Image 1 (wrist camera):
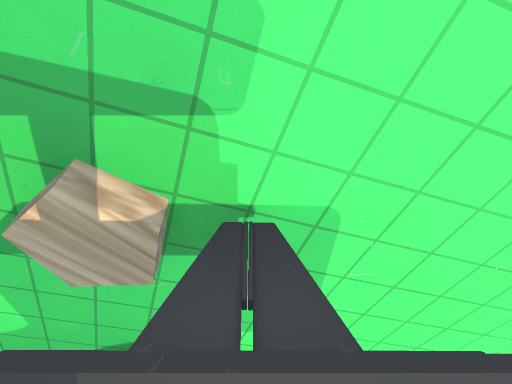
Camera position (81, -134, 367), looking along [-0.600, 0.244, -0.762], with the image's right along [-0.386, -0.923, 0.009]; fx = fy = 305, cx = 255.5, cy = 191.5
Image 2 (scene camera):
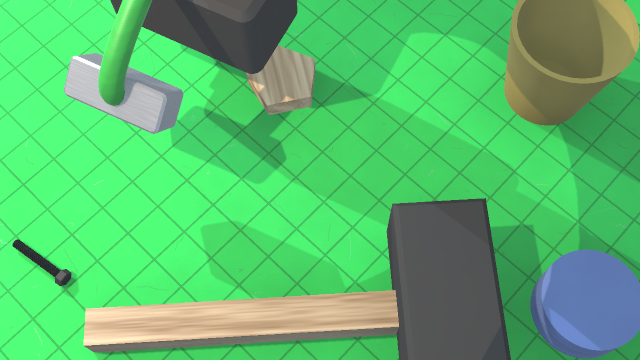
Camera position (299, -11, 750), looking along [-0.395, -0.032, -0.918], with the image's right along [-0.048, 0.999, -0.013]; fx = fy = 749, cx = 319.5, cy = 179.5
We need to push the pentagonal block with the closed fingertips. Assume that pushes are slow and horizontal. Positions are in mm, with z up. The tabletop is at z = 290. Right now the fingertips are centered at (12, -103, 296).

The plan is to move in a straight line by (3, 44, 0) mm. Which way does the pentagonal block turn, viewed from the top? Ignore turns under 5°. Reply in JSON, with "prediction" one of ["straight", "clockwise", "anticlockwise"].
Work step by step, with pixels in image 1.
The push goes from (248, 226) to (135, 253).
In image 1, it goes mostly left.
The center of mass is at (98, 233).
The push's line passes below the center of mass.
Pushing left, below the center of mass, turns it clockwise.
Answer: {"prediction": "clockwise"}
